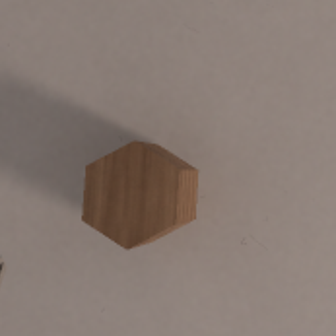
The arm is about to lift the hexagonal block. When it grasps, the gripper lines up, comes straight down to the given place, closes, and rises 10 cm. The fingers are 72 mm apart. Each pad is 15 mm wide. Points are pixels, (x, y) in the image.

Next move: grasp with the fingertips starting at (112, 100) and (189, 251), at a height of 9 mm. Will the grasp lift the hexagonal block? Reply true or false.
true
